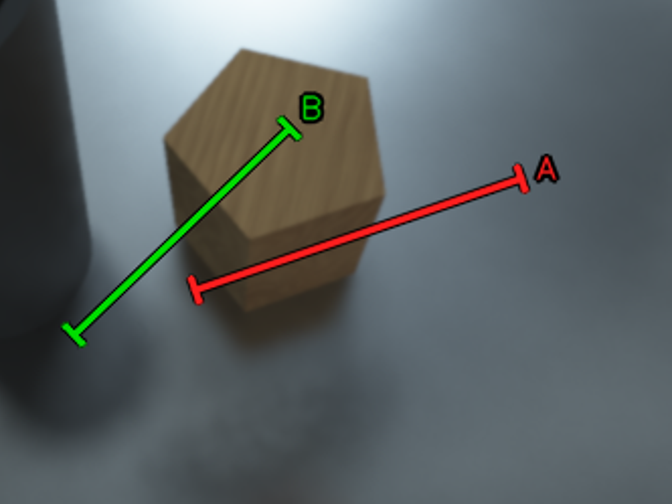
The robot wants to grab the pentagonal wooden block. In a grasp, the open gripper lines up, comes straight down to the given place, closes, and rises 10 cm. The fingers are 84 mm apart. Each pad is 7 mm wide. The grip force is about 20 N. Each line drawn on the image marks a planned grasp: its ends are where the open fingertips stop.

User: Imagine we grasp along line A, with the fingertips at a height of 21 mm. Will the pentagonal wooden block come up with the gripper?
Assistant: No.
